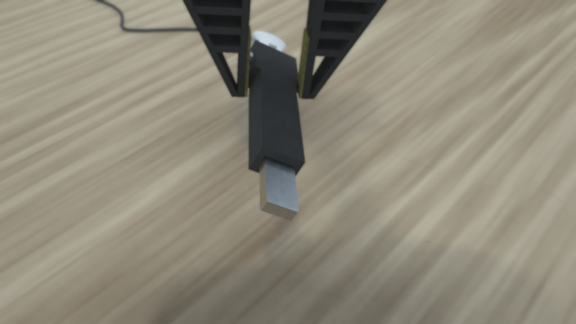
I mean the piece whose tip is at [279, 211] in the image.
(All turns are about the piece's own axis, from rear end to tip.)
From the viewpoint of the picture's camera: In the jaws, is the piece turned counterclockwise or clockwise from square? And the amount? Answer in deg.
22.2° clockwise
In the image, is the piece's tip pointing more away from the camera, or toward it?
Toward
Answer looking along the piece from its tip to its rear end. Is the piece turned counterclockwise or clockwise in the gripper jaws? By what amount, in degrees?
22.2° clockwise
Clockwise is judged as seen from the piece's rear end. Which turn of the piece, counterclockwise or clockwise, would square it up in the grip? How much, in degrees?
22.2° clockwise
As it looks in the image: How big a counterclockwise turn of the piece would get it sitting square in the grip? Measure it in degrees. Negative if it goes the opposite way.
22.2
